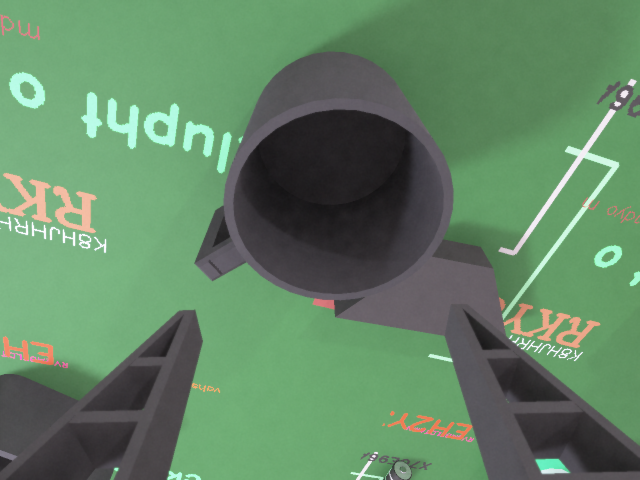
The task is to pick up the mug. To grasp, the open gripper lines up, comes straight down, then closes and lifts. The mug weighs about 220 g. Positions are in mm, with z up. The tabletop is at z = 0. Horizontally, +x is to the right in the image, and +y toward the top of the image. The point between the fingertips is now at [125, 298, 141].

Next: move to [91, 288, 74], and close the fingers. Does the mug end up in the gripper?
Yes.

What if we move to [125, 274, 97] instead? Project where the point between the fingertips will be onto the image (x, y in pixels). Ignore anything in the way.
[321, 282]

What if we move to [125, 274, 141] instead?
[322, 385]
